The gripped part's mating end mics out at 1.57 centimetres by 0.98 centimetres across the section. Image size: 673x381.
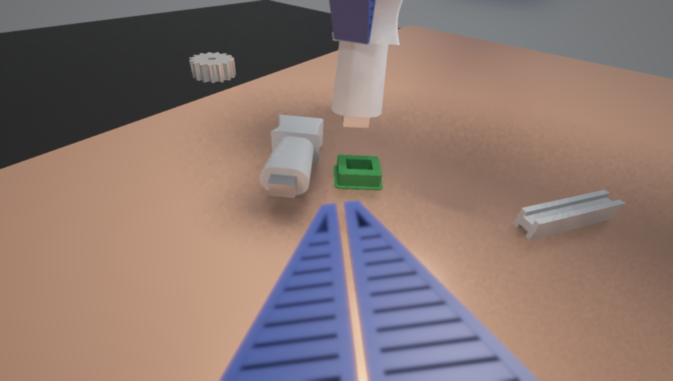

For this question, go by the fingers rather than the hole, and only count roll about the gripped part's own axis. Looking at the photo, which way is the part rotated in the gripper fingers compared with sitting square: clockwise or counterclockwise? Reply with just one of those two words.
counterclockwise
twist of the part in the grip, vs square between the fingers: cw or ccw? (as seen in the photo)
ccw
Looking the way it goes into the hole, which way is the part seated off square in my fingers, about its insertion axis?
Counterclockwise
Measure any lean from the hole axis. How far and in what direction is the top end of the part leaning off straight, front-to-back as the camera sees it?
4.2° away from the camera
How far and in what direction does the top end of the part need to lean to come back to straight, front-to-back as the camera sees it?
4.2° toward the camera
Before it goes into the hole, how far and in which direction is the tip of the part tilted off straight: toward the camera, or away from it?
4.2° toward the camera
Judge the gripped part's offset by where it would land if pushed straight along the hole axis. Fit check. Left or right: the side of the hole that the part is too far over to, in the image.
Left
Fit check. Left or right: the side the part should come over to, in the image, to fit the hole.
Right
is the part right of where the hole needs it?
no
